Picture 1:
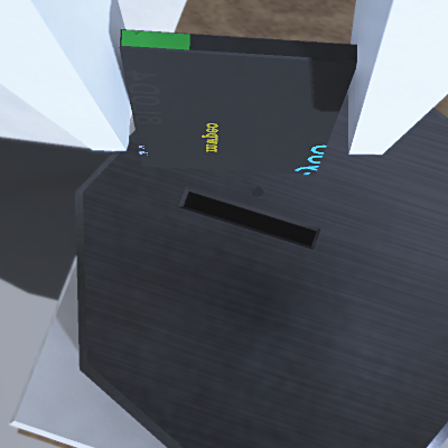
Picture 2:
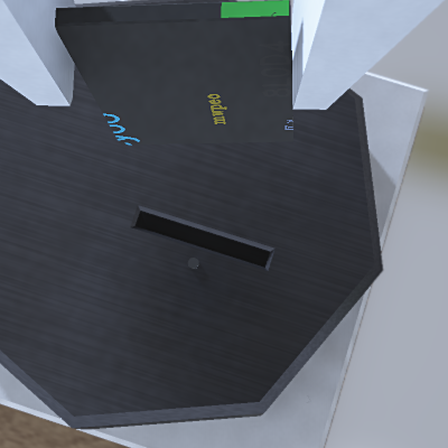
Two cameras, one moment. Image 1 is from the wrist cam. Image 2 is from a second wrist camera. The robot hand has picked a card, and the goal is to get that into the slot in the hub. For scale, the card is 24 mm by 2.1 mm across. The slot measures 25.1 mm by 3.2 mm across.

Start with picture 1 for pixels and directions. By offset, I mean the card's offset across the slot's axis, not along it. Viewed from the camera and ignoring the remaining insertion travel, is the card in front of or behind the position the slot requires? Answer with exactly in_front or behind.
in_front
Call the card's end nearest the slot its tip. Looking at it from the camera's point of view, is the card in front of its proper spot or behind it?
front
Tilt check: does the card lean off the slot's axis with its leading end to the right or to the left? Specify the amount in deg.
left, 5 deg
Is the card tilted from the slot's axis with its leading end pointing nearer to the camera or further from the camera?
further
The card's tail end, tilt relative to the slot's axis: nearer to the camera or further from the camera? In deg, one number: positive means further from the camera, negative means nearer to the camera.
-2
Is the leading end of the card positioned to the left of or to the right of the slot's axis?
left
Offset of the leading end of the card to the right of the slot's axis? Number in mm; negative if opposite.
-2.1
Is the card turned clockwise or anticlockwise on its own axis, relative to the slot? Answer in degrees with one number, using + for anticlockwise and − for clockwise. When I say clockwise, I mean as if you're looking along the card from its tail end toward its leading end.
17
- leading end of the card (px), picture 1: x=229, y=164
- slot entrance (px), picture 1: x=249, y=217
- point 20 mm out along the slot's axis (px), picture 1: x=245, y=176
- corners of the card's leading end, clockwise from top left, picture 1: x=143, y=152, x=315, y=161, x=315, y=175, x=142, y=166
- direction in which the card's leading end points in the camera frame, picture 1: [-0.10, 0.19, 0.98]
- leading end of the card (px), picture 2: x=206, y=136
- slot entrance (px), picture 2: x=202, y=237
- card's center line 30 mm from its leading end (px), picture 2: x=173, y=22
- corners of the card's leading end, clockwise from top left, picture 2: x=121, y=131, x=293, y=127, x=293, y=142, x=121, y=145
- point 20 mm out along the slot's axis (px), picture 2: x=199, y=206
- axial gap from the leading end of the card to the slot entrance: 36.8 mm
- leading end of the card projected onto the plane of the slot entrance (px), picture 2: x=210, y=211
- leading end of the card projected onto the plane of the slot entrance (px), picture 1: x=241, y=242
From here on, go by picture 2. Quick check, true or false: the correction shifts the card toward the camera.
True
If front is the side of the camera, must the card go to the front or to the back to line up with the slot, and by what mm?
To the front, 4.8 mm.
